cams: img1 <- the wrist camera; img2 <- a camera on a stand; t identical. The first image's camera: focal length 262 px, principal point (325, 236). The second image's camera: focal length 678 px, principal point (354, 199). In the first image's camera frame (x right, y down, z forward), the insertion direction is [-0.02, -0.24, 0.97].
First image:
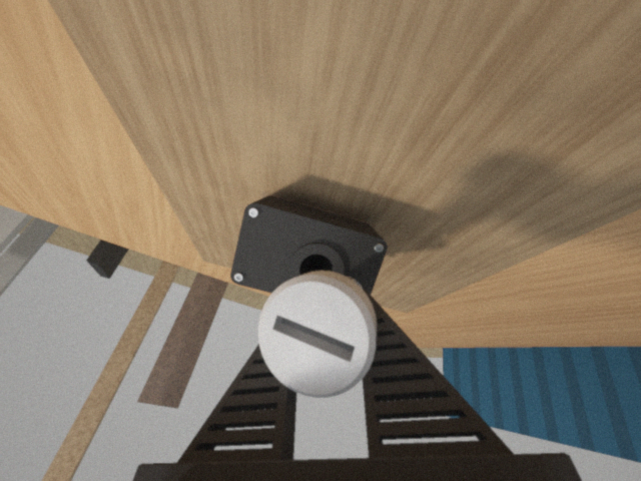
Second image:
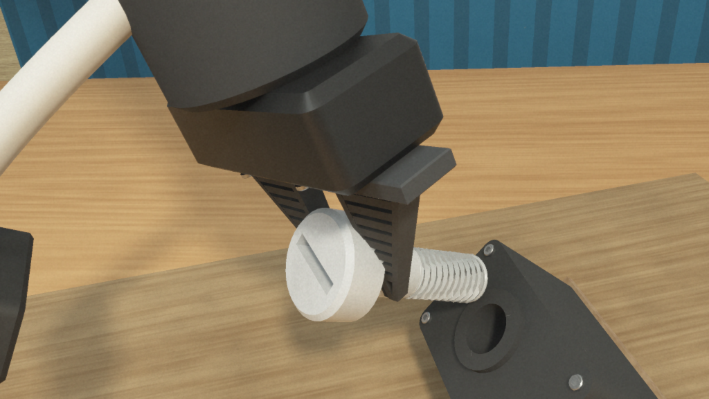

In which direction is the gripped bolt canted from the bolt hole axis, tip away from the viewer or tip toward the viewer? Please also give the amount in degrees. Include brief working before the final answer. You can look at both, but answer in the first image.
Tip at (346, 292)
50 mm back along its center line: (330, 314)
If it were straight, that would be at (358, 347)
The difference has a component of 31.0 px toward the viewer
At about 2.16 px/mm, that's 31.0 / 2.16 = 14.4 mm
Its rear end leans asin(14.4 / 50) = 17° that way, so its tip points away from the viewer
=> Away, 17°
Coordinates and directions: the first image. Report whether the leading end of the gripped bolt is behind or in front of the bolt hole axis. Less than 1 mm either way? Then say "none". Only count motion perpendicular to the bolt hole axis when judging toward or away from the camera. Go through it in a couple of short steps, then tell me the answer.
The first image: tip at (346, 292), bolt hole at (316, 270)
The second image: tip at (469, 278), bolt hole at (485, 328)
Let g be the gap along the axis, d the offset away from the first image's camera, and s the offset to the right in the first image
s ≈ 16.7 mm
In the first image it looks 12.5 mm out along the axis: 0.36 g + 0.92 d - 0.14 s = 12.5
In the second image it looks 14.4 mm out along the axis: 0.75 g - 0.02 d + 0.66 s = 14.4
Solving: g = 4.9 mm, d = 14.2 mm
=> Behind
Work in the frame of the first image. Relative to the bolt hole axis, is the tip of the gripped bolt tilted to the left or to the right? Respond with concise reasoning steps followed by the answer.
Tip at (346, 292)
50 mm back along its center line: (330, 314)
If it were straight, that would be at (358, 347)
The difference has a component of 24.9 px to the left
At about 2.44 px/mm, that's 24.9 / 2.44 = 10.2 mm
Its rear end leans asin(10.2 / 50) = 12° that way, so its tip points to the right
=> Right
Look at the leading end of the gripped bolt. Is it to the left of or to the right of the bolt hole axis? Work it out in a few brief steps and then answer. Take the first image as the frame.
Tip at (346, 292), bolt hole at (316, 270)
Gap along the axis ≈ 4.9 mm
Pushed straight in, it lands at (345, 289)
Its miss has a component of 27.5 px to the right
Scale that way ≈ 1.65 px/mm
Offset = 27.5 / 1.65 = 16.7 mm
=> Right
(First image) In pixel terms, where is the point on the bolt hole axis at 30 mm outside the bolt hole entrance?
(315, 292)
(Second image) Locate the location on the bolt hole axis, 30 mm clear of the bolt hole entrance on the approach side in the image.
(429, 298)
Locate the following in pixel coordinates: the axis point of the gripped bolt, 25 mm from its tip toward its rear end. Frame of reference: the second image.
(426, 274)
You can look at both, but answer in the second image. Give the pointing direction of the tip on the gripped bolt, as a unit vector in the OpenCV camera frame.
[0.77, 0.14, 0.62]
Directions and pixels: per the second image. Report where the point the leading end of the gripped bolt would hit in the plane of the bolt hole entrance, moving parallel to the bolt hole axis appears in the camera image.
(478, 283)
